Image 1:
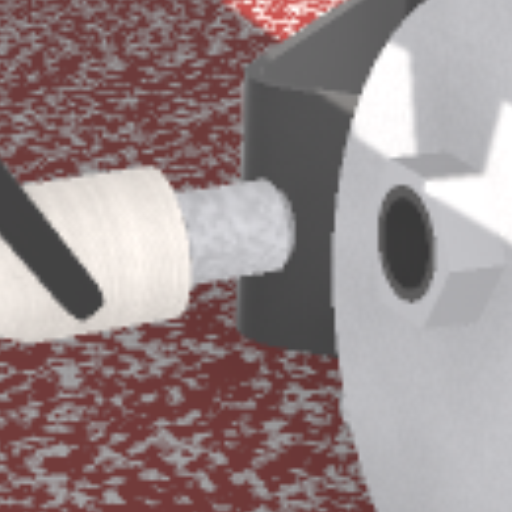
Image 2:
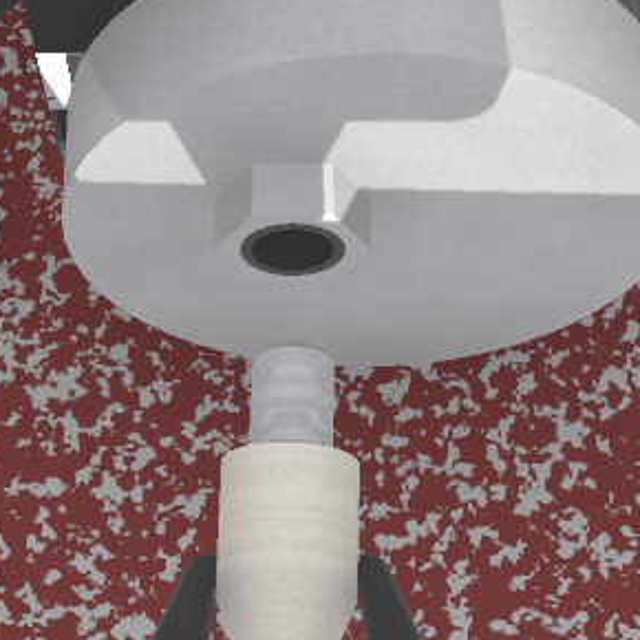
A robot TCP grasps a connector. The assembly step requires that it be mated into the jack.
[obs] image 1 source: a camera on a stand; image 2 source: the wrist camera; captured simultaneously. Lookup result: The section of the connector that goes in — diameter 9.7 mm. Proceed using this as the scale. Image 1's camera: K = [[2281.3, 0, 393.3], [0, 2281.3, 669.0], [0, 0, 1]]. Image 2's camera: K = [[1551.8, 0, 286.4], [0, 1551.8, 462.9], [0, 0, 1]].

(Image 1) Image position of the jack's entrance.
(406, 243)
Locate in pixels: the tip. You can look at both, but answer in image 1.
(282, 223)
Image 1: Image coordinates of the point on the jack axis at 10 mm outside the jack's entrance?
(326, 253)
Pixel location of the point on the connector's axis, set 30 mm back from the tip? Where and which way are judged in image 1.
(15, 266)
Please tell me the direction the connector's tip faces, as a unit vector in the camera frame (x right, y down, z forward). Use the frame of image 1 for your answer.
[0.89, -0.23, 0.40]
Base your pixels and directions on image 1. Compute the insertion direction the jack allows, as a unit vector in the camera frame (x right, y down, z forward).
[0.87, -0.19, 0.45]
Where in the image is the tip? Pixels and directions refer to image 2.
(294, 350)
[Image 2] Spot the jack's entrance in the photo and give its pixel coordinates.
(292, 250)
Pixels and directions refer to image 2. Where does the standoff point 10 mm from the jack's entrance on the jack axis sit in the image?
(292, 322)
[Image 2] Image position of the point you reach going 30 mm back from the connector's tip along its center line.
(286, 600)
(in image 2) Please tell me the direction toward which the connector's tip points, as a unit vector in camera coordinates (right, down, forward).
[0.03, -0.95, 0.31]
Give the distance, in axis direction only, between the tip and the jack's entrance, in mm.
16 mm
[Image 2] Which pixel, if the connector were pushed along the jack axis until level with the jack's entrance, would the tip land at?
(293, 233)
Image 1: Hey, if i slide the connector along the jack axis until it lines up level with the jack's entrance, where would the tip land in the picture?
(409, 208)
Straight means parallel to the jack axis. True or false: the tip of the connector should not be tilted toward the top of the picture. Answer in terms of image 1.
True
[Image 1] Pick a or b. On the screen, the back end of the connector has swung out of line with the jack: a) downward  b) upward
a
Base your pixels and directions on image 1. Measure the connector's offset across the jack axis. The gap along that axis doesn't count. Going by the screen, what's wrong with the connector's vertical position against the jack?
It's high
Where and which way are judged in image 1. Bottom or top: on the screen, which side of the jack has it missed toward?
top
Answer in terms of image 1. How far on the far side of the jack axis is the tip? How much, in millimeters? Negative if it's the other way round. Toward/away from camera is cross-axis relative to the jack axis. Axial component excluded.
-2
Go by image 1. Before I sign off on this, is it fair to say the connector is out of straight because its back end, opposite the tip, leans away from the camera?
Yes
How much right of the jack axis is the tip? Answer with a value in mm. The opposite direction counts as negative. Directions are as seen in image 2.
0
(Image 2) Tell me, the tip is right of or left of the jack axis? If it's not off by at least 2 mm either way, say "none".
none
